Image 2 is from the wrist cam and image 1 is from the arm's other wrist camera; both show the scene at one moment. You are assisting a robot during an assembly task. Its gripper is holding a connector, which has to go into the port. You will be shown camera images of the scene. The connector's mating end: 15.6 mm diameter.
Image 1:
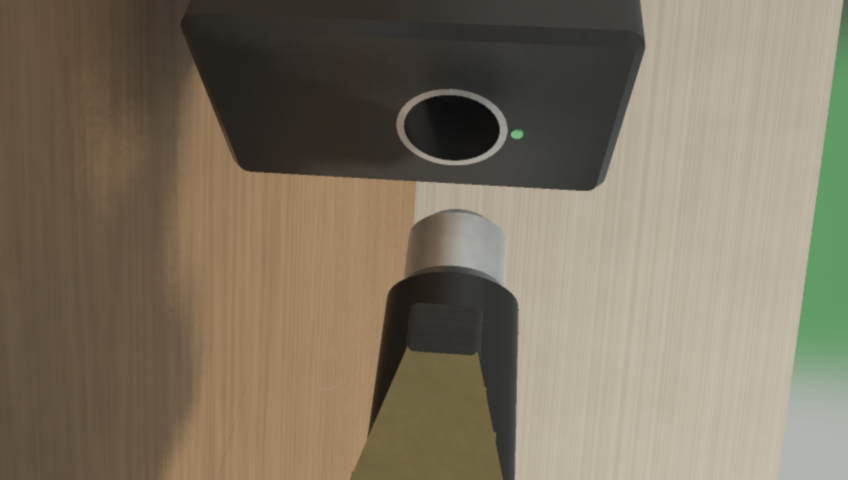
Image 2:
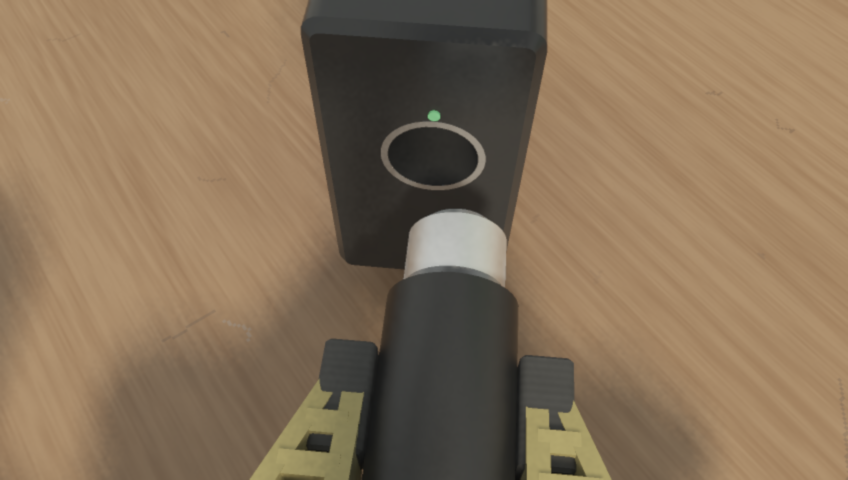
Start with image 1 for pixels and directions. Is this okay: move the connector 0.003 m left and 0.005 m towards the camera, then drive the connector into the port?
Yes. It's already straight, so go ahead.
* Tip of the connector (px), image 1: [458, 228]
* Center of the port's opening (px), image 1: [451, 129]
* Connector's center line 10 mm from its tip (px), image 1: [454, 282]
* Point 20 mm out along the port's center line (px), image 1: [442, 227]
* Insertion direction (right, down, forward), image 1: [0.09, -0.83, 0.54]
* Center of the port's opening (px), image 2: [432, 157]
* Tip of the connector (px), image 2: [458, 228]
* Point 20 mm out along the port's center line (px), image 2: [422, 253]
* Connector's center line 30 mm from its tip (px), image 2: [444, 408]
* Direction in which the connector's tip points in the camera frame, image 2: [0.09, -0.83, 0.54]
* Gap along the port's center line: 0.016 m
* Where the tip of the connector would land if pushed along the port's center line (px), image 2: [464, 151]
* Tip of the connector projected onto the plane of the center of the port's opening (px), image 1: [464, 151]
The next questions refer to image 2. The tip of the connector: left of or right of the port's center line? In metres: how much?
Right, 0.005 m
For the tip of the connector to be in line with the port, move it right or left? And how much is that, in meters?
Left, 0.005 m
